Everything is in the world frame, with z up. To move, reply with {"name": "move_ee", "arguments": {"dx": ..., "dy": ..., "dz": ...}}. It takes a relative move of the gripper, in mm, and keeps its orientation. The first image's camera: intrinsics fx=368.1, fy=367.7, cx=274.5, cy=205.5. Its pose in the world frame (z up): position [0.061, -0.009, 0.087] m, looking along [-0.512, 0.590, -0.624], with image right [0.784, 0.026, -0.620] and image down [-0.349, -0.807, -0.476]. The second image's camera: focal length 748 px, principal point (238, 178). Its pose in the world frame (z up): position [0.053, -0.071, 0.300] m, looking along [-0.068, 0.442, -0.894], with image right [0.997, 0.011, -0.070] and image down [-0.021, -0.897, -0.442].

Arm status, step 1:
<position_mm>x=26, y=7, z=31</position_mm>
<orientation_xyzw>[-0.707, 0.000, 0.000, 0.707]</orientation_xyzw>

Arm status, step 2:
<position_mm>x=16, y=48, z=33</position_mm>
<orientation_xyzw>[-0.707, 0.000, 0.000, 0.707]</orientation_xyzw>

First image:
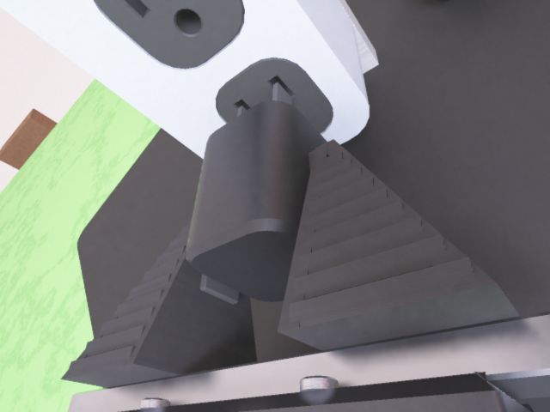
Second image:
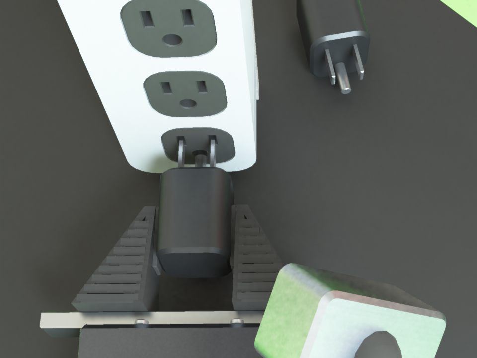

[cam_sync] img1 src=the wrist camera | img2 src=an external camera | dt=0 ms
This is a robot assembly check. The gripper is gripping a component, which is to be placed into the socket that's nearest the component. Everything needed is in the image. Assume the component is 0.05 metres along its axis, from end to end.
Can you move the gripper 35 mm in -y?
{"name": "move_ee", "arguments": {"dx": 0, "dy": -35, "dz": 0}}

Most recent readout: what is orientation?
[-0.707, 0.000, 0.000, 0.707]

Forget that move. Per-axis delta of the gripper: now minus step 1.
x=-10, y=41, z=2

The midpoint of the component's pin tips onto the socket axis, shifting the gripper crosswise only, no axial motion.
{"name": "move_ee", "arguments": {"dx": 0, "dy": 0, "dz": 0}}
